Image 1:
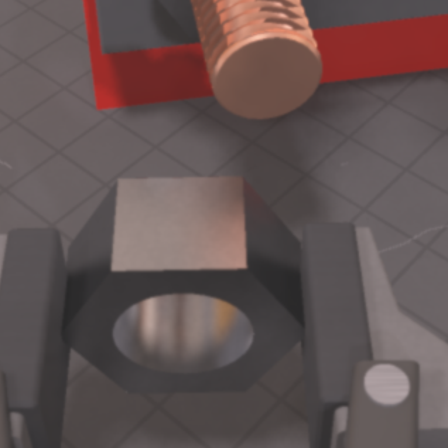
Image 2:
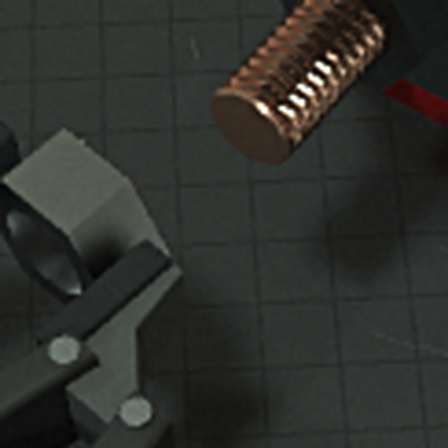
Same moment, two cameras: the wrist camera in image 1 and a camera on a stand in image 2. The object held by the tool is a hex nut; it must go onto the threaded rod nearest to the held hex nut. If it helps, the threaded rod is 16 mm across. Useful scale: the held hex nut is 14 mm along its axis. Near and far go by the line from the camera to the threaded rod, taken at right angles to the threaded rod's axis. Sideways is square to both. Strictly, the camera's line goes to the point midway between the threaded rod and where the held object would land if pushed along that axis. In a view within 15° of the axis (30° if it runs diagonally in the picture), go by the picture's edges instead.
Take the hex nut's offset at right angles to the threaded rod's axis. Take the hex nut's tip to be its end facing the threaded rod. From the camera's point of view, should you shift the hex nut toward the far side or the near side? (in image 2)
The near side

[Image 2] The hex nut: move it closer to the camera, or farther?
Closer

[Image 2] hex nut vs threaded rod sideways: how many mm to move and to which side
8.8 mm, right

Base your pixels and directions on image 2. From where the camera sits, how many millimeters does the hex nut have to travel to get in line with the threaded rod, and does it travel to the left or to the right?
8.8 mm, to the right

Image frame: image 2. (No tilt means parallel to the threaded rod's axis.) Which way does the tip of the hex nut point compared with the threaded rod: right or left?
Right

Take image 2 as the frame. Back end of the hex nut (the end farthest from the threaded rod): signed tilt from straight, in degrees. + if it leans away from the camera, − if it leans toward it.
6.0°
